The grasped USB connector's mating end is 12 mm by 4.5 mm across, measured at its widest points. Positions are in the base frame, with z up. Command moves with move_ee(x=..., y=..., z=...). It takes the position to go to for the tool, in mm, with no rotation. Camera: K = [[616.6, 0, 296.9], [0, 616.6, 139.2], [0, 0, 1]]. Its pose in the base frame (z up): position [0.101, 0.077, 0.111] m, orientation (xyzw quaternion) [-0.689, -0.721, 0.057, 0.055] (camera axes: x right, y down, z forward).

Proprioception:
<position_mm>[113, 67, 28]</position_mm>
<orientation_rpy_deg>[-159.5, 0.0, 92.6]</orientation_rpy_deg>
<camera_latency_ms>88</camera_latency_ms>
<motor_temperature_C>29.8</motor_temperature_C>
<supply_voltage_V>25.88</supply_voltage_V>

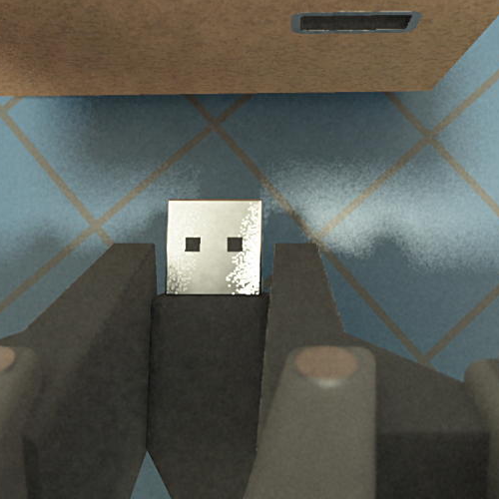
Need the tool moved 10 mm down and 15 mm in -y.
move_ee(x=113, y=52, z=18)
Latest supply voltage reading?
25.88 V
